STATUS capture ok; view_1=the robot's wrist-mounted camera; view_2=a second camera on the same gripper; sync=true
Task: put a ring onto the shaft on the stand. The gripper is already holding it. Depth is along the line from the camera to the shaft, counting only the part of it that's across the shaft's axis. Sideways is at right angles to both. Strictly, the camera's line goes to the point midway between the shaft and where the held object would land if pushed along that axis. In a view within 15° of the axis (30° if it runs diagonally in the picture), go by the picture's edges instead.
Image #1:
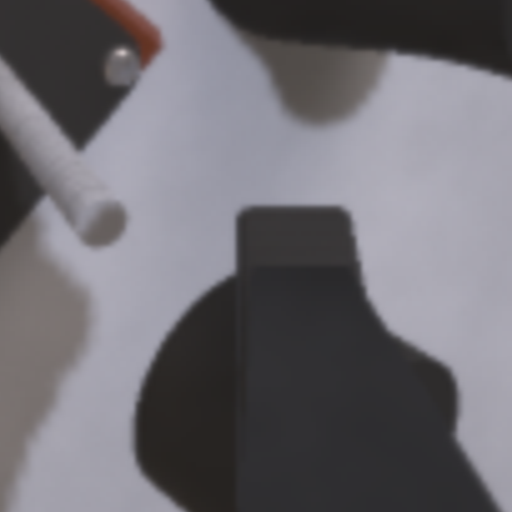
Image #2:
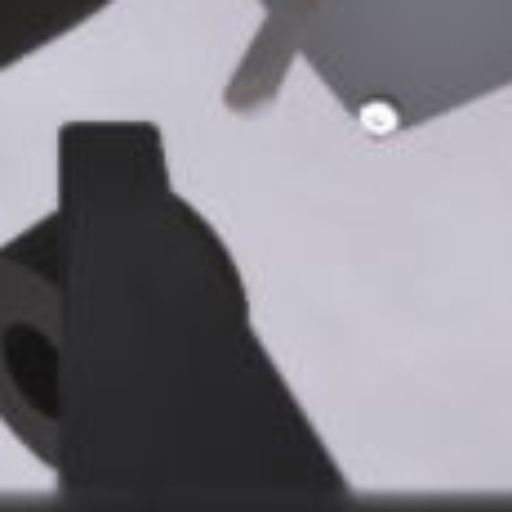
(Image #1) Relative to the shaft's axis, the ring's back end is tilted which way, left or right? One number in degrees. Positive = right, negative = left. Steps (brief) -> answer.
Leading end at [224, 376]
10 mm back along its center line: [303, 433]
If it were straight, that would be at [275, 442]
The difference has a component of 27.9 px right
At about 11.68 px/mm, that's 27.9 / 11.68 = 2.4 mm
Its back end leans asin(2.4 / 10) = 14° that way, so its leading end points left
Final answer: 14
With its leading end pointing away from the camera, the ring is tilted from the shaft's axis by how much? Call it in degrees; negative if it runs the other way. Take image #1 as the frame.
-12
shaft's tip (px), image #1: [102, 223]
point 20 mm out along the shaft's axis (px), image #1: [167, 309]
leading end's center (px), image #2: [159, 274]
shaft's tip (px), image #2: [246, 100]
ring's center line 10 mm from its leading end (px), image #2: [97, 324]
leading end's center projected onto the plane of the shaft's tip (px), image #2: [246, 105]
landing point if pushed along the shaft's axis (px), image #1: [101, 217]
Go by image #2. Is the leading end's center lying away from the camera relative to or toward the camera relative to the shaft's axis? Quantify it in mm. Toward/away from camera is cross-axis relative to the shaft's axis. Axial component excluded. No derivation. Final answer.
away, 0.8 mm
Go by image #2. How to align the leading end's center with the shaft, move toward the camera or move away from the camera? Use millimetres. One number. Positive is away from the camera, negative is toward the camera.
-0.8
